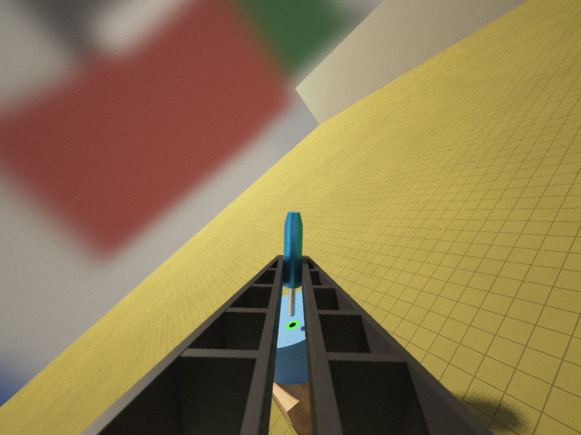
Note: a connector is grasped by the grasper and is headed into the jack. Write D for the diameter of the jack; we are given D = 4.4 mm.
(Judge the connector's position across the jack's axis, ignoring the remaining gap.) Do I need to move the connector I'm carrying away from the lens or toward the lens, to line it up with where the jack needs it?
I need to move it away from the lens.
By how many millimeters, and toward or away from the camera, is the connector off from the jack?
1.8 mm toward the camera.
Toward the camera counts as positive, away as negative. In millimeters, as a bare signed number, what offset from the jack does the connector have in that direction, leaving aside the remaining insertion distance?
1.8
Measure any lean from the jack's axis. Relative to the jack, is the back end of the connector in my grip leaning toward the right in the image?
Yes
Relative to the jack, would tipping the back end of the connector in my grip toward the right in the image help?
No
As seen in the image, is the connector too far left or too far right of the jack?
Too far right
